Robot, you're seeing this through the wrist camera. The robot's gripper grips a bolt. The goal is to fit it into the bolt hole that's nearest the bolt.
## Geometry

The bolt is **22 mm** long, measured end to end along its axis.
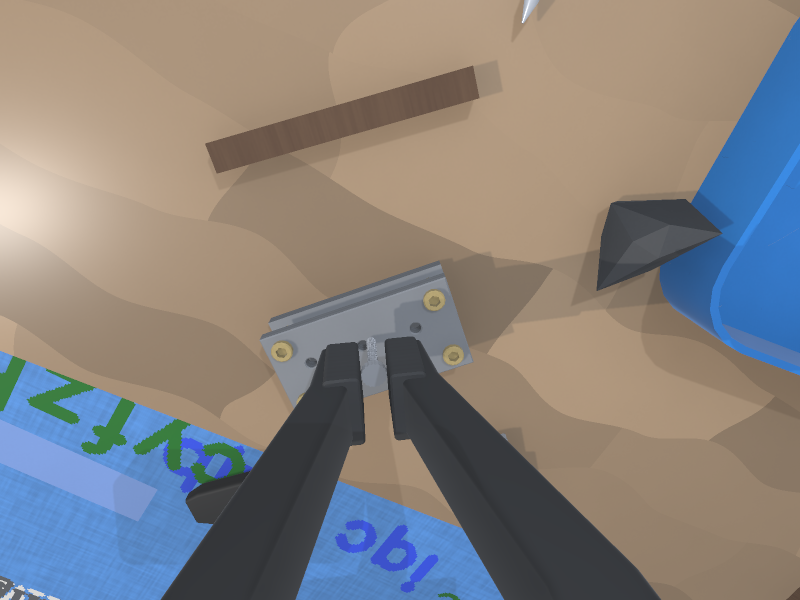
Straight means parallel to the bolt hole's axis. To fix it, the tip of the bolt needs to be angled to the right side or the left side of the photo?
It needs to be angled to the right side.

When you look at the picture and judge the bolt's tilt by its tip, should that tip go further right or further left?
The tip should go further right.

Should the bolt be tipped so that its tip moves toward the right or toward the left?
Its tip should move toward the right.

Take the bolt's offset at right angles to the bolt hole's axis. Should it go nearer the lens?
No

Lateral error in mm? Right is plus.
2 mm
